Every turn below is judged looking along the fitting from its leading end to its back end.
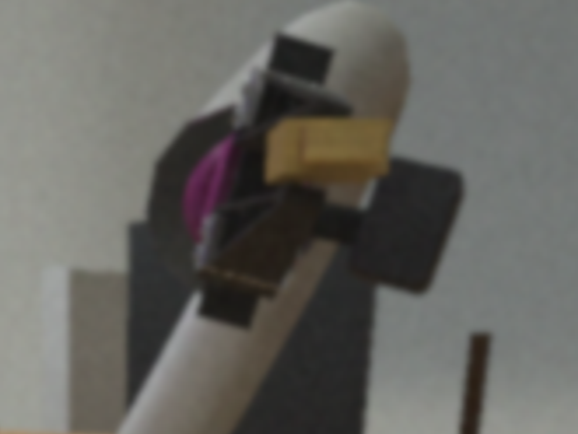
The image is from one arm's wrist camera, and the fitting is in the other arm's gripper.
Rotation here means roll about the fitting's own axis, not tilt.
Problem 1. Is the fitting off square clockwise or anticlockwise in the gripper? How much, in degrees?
15° anticlockwise
